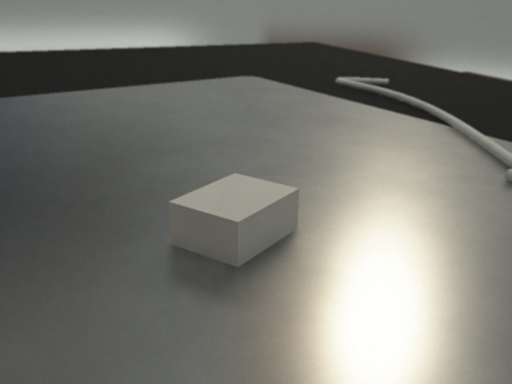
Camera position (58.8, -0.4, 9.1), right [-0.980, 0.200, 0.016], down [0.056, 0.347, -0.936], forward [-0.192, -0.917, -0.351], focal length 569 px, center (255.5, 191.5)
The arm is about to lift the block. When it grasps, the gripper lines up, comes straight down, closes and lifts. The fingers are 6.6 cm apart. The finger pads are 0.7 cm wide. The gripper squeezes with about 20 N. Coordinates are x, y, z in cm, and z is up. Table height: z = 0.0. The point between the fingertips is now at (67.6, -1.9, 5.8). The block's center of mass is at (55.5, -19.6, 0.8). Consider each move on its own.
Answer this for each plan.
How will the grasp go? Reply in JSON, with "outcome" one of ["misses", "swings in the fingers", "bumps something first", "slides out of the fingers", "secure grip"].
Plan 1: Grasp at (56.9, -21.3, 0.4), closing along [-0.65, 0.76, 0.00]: {"outcome": "bumps something first"}
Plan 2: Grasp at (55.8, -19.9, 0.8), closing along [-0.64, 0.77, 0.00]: {"outcome": "secure grip"}
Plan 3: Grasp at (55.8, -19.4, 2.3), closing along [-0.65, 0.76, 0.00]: {"outcome": "misses"}
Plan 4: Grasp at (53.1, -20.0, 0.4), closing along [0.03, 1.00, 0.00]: {"outcome": "slides out of the fingers"}
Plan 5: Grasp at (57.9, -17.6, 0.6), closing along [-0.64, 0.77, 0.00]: {"outcome": "misses"}
